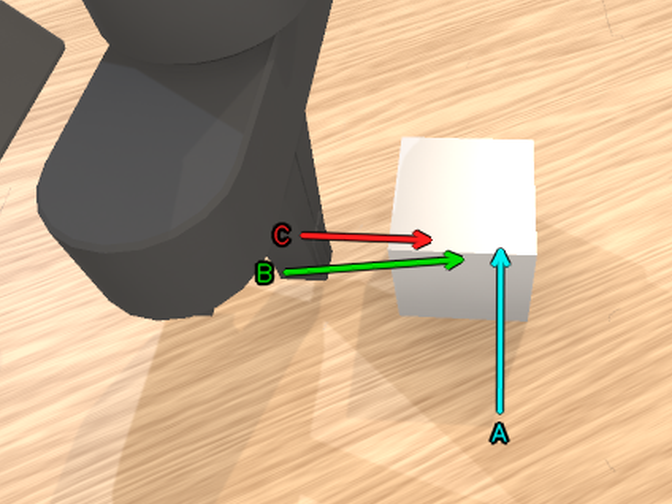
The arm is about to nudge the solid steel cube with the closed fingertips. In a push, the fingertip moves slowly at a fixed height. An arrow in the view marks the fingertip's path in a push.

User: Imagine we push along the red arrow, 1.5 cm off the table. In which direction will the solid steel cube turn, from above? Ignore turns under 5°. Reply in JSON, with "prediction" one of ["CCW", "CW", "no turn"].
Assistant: {"prediction": "no turn"}

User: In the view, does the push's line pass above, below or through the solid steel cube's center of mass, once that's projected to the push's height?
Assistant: Through it

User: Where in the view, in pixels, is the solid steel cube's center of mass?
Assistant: (464, 229)

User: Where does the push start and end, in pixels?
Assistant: From (302, 235) to (428, 240)
